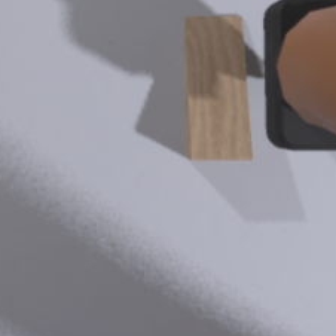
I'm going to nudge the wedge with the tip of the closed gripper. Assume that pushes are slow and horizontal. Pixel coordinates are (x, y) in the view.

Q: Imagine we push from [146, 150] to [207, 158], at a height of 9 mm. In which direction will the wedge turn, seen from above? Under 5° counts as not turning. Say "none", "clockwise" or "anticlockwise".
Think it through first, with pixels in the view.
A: In the view, it goes mostly right.
The center of mass is at [216, 106].
The push's line passes below the center of mass.
Pushing right, below the center of mass, turns it counterclockwise.
Answer: anticlockwise
